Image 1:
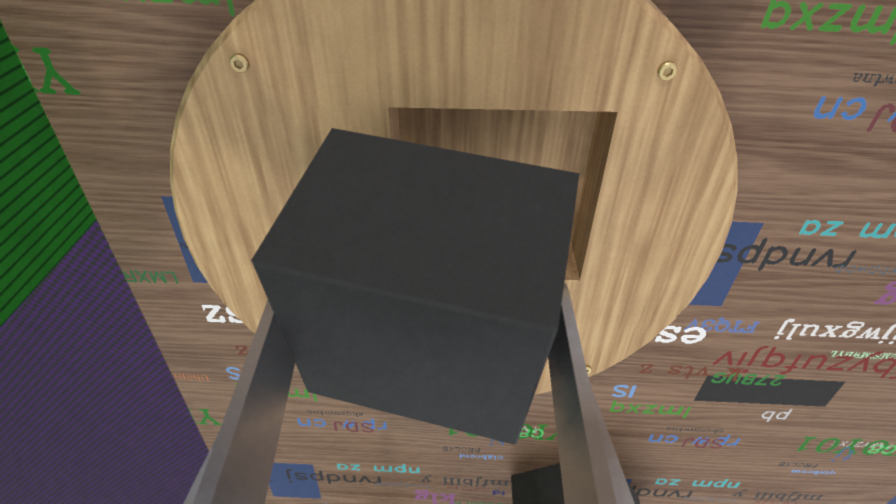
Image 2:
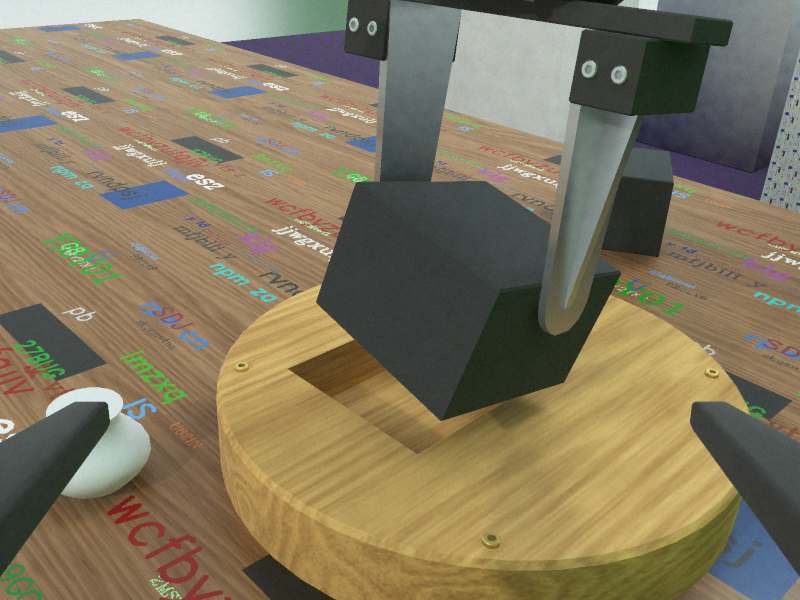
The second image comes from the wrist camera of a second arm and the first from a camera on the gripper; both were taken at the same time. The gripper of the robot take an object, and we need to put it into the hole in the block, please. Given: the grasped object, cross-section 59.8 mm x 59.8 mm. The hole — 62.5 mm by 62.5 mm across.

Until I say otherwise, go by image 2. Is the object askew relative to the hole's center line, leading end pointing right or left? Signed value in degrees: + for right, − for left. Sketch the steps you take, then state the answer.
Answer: Leading end at [441, 344]
30 mm back along its center line: [475, 265]
If it were straight, that would be at [447, 259]
The difference has a component of 27.9 px right
At about 3.3 px/mm, that's 27.9 / 3.3 = 8.5 mm
Its back end leans asin(8.5 / 30) = 16° that way, so its leading end points left
So: -16
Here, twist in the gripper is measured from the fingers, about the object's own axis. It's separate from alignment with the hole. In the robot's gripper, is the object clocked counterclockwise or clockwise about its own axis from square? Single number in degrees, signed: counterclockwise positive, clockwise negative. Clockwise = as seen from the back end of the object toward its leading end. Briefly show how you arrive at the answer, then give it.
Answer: Across its leading end, its midline runs from [384, 295] to [505, 400]
Square in the fingers, that would run from [383, 295] to [506, 400]
So it's rolled about 1° clockwise
So: -1
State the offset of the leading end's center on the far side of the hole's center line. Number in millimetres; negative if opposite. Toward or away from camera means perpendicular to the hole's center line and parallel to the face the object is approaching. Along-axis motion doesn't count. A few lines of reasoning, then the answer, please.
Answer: Image 2: leading end at [441, 344], hole at [415, 374]
Image 1: leading end at [449, 231], hole at [495, 203]
Let g be the gap along the axis, d the offset away from image 2's camera, and s the offset to the right in image 2
s ≈ 7.8 mm
In image 2 it looks 9.8 mm out along the axis: 0.85 g + 0.53 d - 0.01 s = 9.8
In image 1 it looks -13.2 mm across the axis (right is positive): 0.57 d - 0.82 s = -13.2
Solving: g = 19.1 mm, d = -11.9 mm
So: -11.9
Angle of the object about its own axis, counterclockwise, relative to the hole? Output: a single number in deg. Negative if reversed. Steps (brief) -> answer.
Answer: Across its leading end, its midline runs from [384, 295] to [505, 400]
Matched to the hole, that would run from [382, 296] to [507, 399]
So it's rolled about 3° clockwise
So: -3
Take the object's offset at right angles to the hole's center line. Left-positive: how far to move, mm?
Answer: 7.8 mm
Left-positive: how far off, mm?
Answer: -7.8 mm
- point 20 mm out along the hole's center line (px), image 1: [497, 244]
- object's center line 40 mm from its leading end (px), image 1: [408, 356]
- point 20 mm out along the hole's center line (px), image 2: [418, 323]
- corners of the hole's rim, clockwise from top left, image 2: [287, 368], [414, 313], [543, 379], [417, 454]
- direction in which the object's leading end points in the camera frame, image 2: [-0.32, 0.83, 0.45]
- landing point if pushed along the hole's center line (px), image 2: [437, 395]
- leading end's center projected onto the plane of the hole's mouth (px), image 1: [451, 192]
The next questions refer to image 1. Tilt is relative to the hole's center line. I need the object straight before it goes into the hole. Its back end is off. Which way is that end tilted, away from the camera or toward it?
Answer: Away from the camera.
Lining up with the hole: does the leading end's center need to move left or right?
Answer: right
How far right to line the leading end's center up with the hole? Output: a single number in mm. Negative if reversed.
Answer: 13.6
